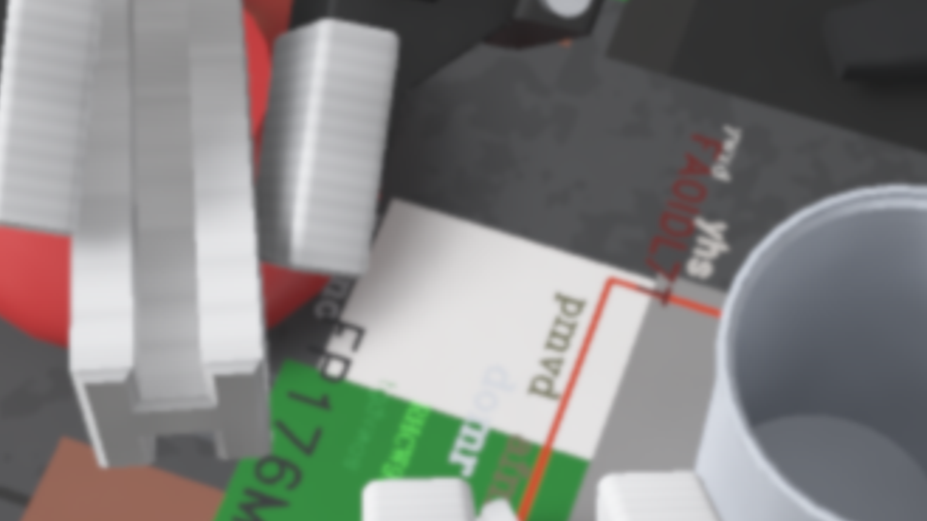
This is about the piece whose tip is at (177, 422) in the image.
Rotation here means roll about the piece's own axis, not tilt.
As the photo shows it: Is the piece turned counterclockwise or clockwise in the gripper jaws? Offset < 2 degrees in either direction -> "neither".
Counterclockwise
